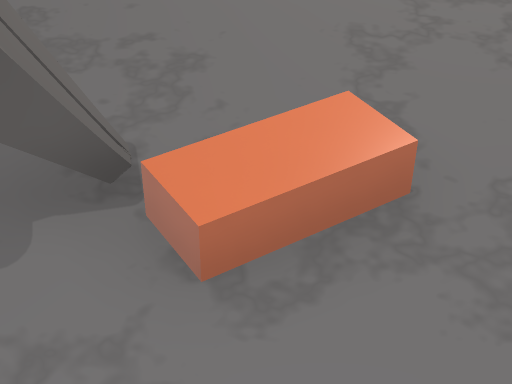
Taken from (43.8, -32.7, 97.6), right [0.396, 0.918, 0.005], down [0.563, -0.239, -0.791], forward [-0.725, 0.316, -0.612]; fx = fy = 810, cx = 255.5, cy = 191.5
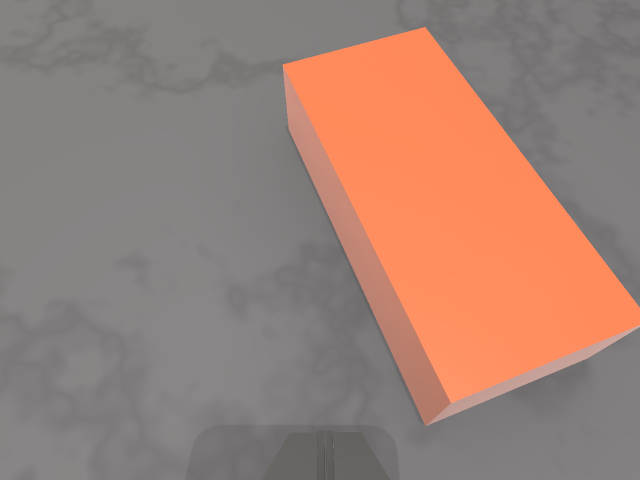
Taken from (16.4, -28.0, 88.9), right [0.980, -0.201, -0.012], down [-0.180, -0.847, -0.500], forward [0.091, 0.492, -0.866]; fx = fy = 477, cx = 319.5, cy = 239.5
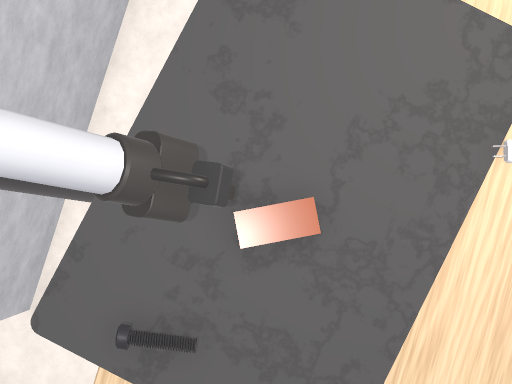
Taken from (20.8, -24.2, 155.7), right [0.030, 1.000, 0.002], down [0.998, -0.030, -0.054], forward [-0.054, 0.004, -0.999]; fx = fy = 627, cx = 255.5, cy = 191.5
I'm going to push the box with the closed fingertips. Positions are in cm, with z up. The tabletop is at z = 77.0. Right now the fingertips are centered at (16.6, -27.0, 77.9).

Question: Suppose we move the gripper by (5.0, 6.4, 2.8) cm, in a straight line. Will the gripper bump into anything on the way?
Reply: Yes.

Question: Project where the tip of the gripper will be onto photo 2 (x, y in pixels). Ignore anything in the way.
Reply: (478, 104)

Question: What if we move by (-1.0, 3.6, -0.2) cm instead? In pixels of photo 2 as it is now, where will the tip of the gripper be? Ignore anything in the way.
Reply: (256, 312)

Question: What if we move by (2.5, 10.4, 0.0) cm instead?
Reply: (335, 94)
